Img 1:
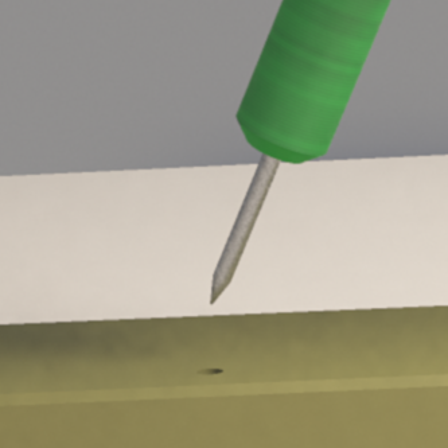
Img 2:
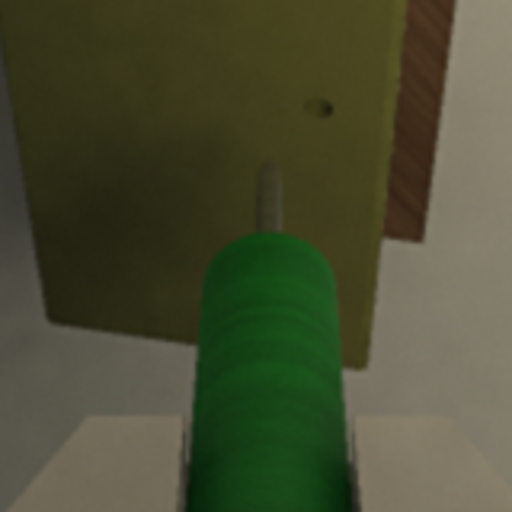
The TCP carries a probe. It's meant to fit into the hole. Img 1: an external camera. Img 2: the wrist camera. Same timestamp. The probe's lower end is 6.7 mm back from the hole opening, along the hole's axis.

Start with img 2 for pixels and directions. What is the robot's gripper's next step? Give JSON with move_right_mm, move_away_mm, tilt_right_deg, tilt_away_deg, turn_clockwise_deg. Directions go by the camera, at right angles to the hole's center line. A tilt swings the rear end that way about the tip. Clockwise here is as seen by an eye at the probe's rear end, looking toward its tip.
{"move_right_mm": 3.8, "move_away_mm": 0.0, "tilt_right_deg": -6, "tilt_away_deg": 25, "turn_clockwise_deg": 0}

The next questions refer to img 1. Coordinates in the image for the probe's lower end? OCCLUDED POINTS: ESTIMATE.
(211, 304)

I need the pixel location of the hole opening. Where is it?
(210, 371)

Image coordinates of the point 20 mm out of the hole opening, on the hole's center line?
(200, 188)

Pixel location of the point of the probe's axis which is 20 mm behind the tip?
(279, 140)

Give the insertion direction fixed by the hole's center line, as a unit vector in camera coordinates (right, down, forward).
[0.03, 0.98, 0.20]

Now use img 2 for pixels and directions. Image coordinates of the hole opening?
(318, 108)

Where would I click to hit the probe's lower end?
(268, 157)

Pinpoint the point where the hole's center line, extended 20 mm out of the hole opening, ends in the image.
(288, 294)

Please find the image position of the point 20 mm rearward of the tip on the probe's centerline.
(268, 285)

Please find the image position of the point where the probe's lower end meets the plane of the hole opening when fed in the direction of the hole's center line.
(279, 100)

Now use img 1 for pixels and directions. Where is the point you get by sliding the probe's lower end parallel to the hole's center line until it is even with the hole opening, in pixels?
(214, 363)
